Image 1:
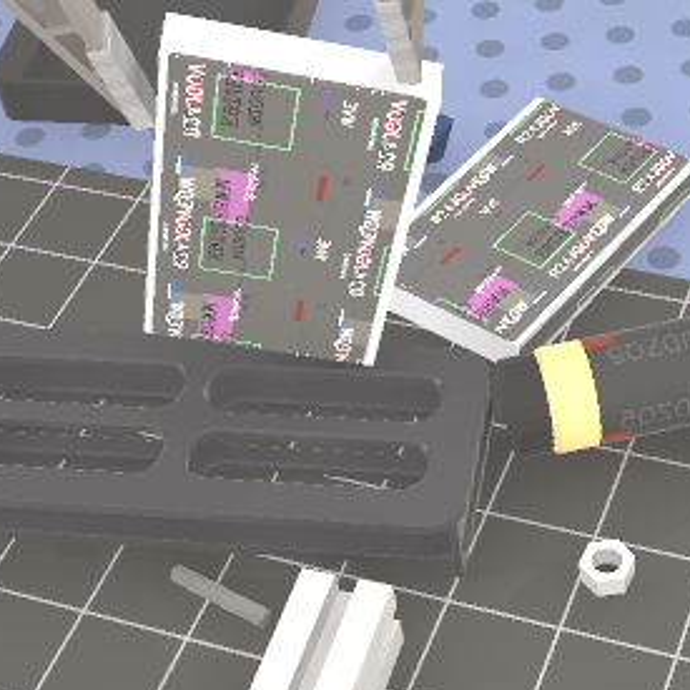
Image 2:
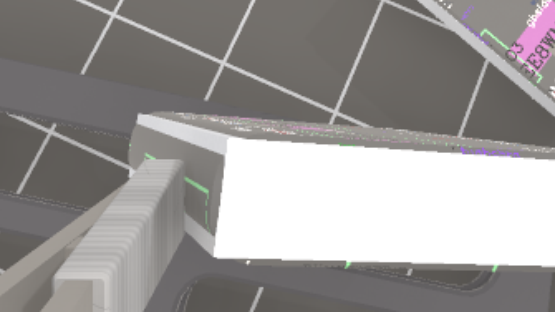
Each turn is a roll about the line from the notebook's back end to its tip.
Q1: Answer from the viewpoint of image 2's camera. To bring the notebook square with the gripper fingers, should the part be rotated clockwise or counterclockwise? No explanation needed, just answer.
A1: Counterclockwise
